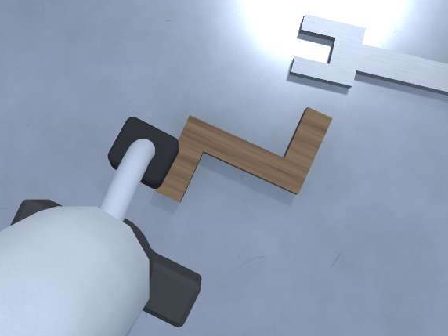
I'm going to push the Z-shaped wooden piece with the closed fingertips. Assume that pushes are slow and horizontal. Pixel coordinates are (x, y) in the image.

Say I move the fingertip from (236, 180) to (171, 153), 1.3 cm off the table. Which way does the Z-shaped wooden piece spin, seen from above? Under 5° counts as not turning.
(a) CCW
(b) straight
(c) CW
c
